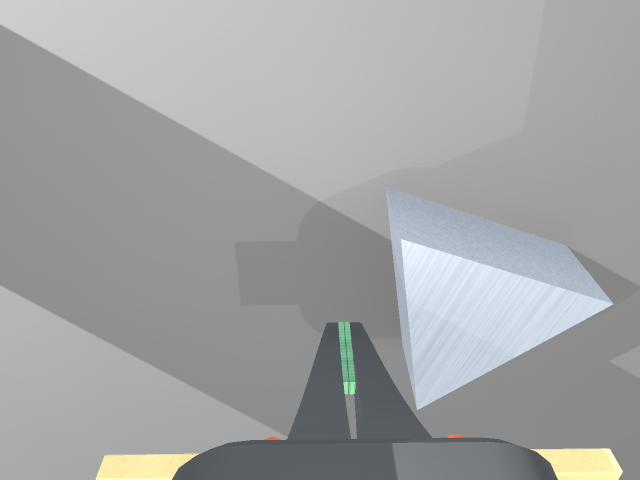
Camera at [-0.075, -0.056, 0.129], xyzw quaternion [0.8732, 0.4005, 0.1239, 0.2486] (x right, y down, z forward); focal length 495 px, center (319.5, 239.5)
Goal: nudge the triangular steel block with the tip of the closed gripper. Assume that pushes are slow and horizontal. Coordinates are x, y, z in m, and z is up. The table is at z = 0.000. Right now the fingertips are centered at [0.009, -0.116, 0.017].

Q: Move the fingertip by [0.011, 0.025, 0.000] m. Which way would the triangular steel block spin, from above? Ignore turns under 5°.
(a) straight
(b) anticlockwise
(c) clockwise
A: a

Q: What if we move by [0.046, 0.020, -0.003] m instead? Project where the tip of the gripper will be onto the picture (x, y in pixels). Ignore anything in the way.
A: [476, 369]

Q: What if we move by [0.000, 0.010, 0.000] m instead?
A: [368, 310]

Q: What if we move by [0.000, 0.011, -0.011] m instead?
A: [369, 285]

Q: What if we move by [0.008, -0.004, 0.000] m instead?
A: [347, 347]

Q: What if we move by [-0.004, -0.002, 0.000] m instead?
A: [330, 322]
